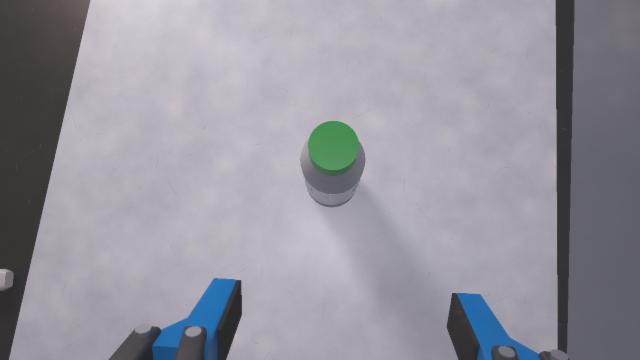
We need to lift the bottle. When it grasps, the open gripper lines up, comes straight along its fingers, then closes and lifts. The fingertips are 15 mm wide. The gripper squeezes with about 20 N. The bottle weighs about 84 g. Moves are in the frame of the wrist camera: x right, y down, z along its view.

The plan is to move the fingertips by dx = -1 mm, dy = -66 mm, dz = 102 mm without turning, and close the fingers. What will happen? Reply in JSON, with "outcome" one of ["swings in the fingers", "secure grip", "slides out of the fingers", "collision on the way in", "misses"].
{"outcome": "secure grip"}

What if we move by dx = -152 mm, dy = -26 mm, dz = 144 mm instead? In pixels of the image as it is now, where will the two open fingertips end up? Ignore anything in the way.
(66, 205) and (174, 211)

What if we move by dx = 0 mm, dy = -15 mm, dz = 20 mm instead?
(250, 249) and (434, 260)
